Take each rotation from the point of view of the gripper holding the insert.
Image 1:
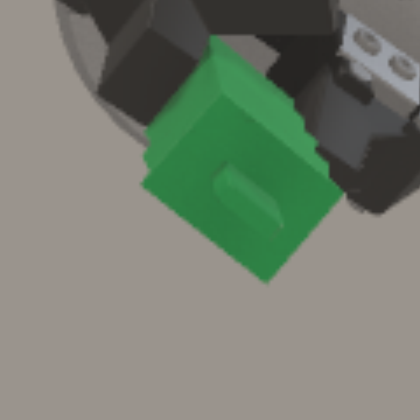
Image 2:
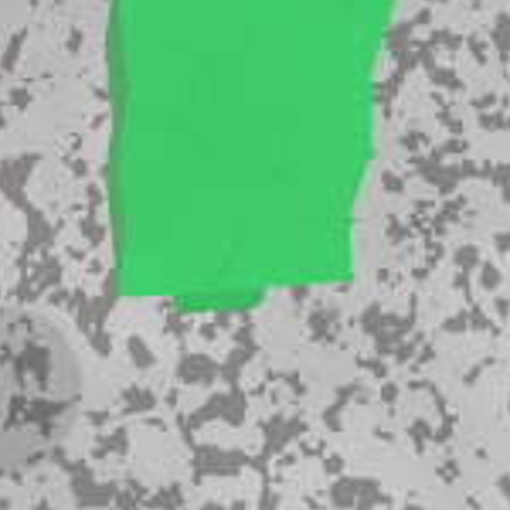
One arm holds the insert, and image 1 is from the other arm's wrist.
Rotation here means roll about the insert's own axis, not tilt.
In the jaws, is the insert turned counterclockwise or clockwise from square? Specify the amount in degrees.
counterclockwise, 5 degrees
